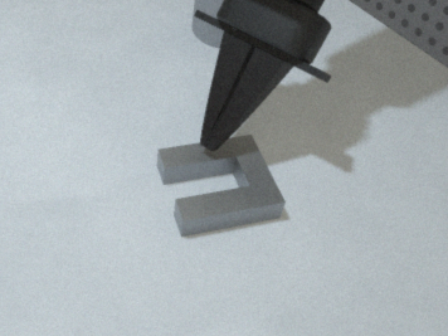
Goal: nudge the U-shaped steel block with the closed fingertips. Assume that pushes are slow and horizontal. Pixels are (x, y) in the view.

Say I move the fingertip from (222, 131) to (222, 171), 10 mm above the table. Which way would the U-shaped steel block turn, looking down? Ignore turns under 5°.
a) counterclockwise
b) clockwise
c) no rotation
c
